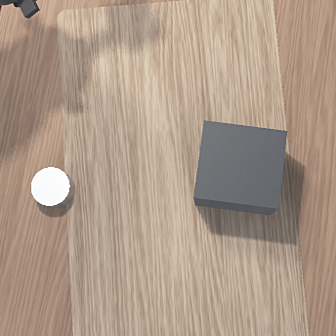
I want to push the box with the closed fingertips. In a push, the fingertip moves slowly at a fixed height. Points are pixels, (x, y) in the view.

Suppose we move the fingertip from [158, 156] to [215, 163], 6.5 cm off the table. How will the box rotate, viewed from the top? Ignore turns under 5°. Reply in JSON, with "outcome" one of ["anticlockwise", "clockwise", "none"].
{"outcome": "none"}
